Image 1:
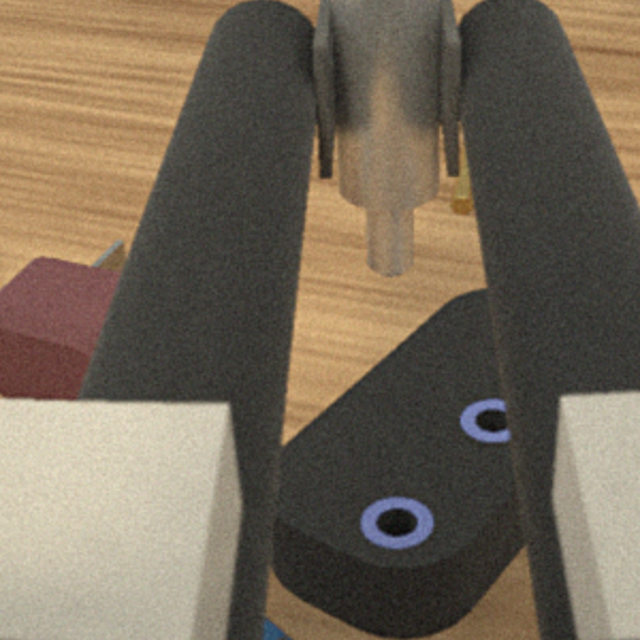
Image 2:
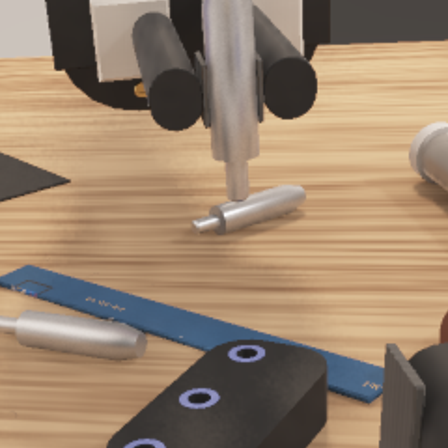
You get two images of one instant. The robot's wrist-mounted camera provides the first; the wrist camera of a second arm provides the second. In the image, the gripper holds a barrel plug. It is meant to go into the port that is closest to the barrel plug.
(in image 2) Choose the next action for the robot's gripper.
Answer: It's lined up and straight, so slide it straight in.
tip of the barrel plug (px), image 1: (390, 267)
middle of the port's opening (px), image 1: (397, 522)
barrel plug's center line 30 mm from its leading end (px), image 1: (386, 28)
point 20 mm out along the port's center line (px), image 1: (394, 413)
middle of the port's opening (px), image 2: (246, 353)
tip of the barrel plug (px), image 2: (238, 199)
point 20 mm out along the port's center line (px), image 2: (243, 283)
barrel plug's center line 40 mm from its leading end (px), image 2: (228, 27)
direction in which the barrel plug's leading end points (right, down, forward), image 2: [0.08, 0.86, 0.50]
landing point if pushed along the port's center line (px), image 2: (246, 353)
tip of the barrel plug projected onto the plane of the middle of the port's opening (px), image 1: (397, 522)
